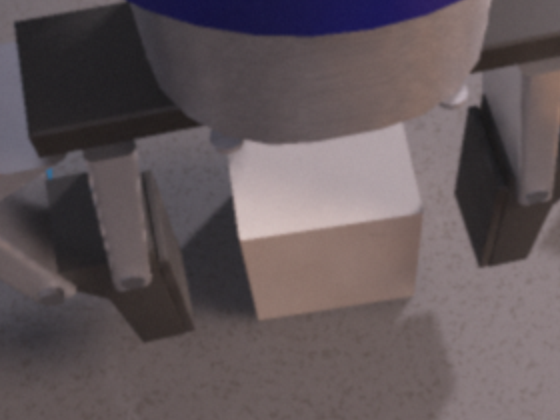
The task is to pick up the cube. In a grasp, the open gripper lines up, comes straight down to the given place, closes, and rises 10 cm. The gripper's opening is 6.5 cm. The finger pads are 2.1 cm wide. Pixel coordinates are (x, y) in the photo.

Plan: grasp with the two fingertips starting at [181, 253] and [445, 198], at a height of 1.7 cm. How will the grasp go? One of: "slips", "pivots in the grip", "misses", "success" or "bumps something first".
success
